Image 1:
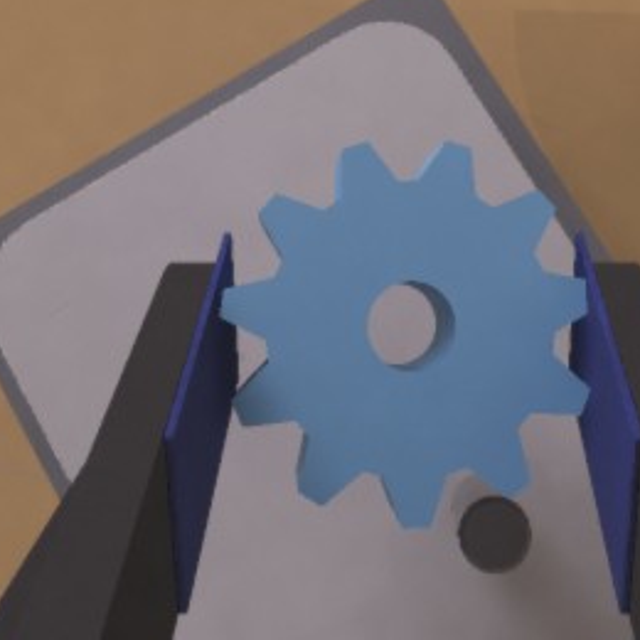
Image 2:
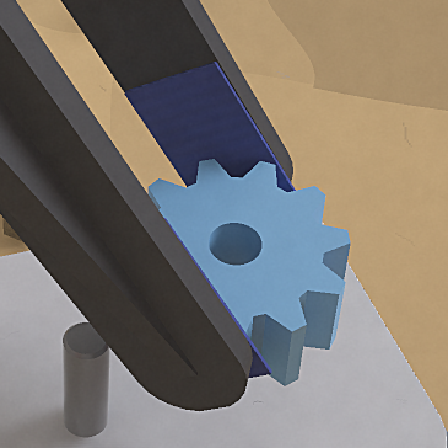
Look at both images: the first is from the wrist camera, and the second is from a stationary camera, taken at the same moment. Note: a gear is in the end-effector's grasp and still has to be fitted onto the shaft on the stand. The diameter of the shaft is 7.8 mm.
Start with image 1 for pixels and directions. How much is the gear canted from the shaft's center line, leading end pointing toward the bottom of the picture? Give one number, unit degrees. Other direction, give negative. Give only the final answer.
-1
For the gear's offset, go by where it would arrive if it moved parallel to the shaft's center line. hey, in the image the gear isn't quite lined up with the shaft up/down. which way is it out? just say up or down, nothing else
up
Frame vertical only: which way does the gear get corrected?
Toward the bottom
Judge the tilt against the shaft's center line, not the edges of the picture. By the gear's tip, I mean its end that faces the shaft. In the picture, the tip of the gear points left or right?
left
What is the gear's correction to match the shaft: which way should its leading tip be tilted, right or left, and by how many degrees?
Right, 6 degrees
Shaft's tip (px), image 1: (495, 535)
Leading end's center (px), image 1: (396, 323)
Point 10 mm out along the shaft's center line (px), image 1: (503, 552)
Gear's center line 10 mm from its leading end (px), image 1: (406, 325)
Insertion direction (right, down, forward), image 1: [0.00, 0.23, 0.97]
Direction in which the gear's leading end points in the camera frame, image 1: [-0.10, 0.21, 0.97]
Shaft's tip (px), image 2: (86, 338)
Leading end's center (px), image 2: (231, 299)
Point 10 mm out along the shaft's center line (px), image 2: (86, 297)
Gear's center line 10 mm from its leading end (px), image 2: (233, 262)
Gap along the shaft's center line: 4.5 mm
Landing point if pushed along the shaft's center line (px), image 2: (229, 317)
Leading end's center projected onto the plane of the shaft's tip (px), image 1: (396, 324)
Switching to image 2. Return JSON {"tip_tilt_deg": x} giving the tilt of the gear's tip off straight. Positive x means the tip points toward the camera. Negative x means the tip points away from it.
{"tip_tilt_deg": -6}
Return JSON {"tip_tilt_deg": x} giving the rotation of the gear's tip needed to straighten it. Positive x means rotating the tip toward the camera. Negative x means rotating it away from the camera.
{"tip_tilt_deg": 6}
